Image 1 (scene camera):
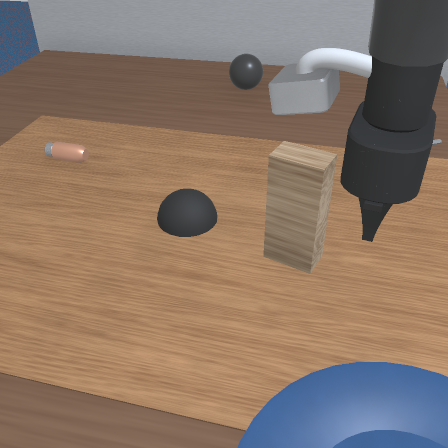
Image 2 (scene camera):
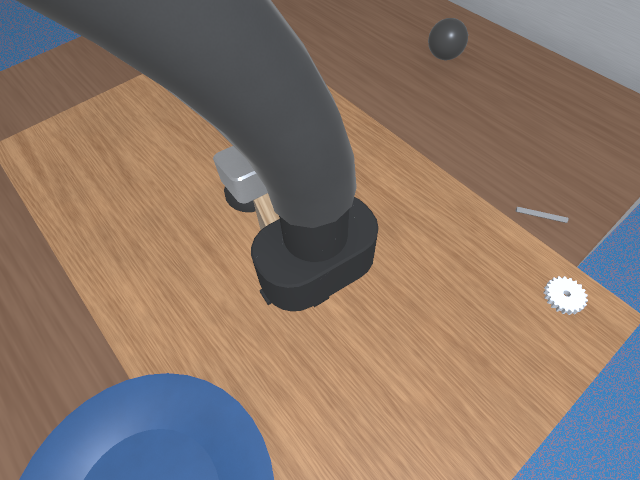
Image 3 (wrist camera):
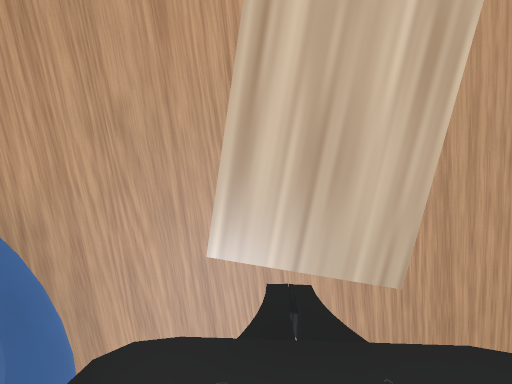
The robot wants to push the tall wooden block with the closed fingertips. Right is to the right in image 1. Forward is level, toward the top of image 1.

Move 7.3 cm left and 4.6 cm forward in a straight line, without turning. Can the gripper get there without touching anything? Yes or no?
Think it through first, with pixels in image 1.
Path of the gripper's tip: (368, 236) to (278, 206)
Height above the table: 4.3 cm to 4.3 cm
After 1.0 cm, the body of the gripper hits the tall wooden block at (336, 154).
Answer: No
